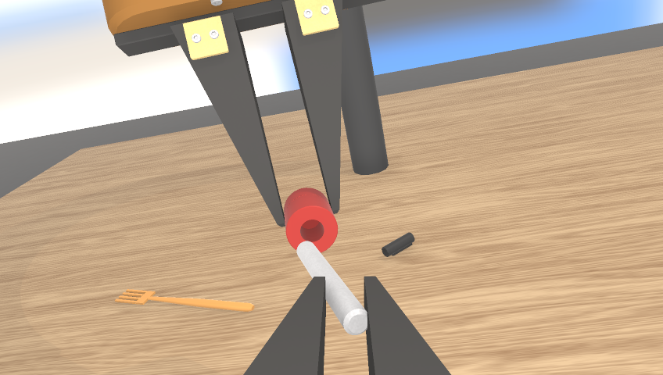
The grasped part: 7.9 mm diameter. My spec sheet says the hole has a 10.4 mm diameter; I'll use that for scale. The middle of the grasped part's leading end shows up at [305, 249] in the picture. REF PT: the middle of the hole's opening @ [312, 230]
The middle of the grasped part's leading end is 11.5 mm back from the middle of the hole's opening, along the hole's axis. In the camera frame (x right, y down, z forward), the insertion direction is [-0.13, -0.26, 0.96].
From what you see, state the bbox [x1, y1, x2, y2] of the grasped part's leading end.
[298, 242, 312, 256]
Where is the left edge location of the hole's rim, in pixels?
[300, 233]
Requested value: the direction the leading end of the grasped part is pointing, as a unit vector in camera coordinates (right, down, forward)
[-0.28, -0.19, 0.94]
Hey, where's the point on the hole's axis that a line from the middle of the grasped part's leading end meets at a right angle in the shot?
[314, 240]
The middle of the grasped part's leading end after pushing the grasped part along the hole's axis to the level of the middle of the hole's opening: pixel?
[303, 239]
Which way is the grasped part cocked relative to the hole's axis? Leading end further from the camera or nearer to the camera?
Further
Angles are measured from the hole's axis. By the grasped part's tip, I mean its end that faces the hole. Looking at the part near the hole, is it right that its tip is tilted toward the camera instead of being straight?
No
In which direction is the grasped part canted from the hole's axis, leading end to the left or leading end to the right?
Left
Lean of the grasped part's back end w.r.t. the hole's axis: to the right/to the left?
Right
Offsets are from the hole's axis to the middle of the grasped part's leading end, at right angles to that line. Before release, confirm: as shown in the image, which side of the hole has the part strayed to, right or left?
Left
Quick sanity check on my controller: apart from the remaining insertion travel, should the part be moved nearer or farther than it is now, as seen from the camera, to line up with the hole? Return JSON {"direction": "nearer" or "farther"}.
{"direction": "nearer"}
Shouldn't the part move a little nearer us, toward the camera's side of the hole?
Yes
